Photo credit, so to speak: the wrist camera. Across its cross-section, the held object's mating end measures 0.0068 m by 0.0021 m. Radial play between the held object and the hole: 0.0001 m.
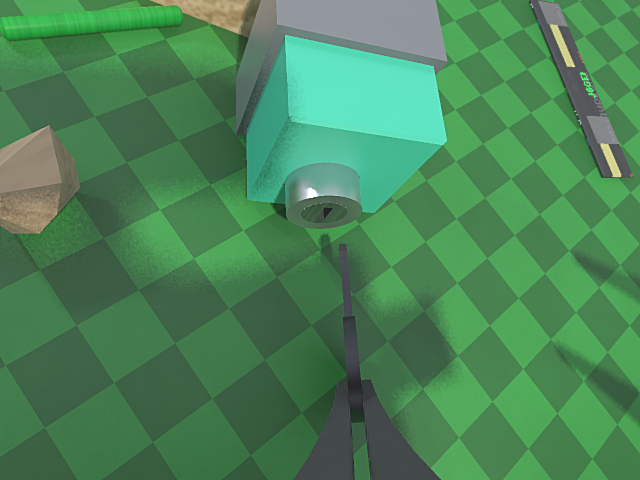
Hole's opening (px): (324, 213)
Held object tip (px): (342, 245)
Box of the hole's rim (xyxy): [315, 207, 333, 219]
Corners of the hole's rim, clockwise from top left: (324, 207), (333, 208), (324, 219), (315, 218)
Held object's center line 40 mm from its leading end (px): (355, 391)
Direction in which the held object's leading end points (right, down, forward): [-0.06, -0.92, 0.38]
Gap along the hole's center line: 7 mm
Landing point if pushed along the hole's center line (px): (340, 223)
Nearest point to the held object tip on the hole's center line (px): (326, 235)
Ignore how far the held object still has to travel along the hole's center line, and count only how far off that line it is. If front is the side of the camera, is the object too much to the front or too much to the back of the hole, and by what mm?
Too much to the back, 8 mm.
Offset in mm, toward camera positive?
-8 mm
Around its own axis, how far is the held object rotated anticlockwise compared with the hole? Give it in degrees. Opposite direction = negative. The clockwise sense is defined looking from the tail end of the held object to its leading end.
24
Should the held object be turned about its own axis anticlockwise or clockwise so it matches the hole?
Clockwise
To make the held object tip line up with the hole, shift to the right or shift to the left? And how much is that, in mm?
Left, 4 mm
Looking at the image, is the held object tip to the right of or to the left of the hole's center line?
Right
